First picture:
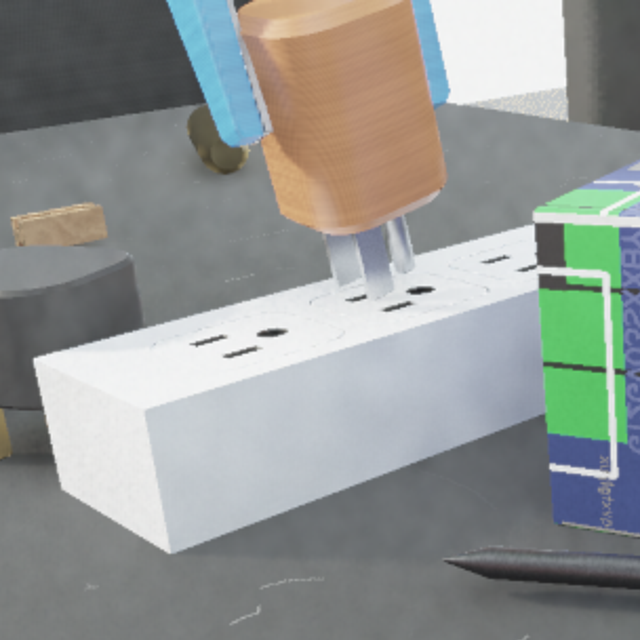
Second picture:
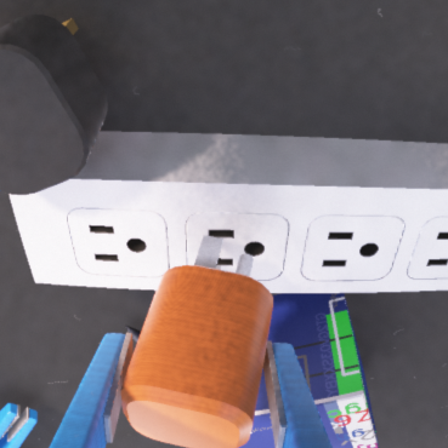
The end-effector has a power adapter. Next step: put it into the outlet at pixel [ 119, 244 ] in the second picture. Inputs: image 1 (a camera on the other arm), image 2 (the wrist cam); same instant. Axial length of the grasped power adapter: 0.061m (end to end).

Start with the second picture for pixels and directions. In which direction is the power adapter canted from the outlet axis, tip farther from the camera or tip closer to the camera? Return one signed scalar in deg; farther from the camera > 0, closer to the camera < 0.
-5
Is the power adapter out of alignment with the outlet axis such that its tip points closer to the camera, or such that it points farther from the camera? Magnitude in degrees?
5° closer
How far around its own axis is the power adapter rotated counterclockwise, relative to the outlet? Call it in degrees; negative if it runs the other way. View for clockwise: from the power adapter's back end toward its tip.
-3
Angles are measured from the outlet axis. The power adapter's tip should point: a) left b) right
a
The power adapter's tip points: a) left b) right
b
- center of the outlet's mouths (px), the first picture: (247, 339)
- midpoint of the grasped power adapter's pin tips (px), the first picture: (384, 280)
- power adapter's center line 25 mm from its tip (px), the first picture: (358, 171)
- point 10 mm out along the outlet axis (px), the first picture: (240, 292)
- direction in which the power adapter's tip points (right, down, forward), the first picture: [0.16, 0.82, 0.55]
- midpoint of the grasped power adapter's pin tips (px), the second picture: (228, 254)
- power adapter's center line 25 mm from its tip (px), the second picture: (212, 316)
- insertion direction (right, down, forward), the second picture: [-0.03, -0.58, 0.81]
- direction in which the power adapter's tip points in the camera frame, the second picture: [0.16, -0.61, 0.78]
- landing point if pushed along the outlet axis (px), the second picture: (228, 245)
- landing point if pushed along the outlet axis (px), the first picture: (386, 298)
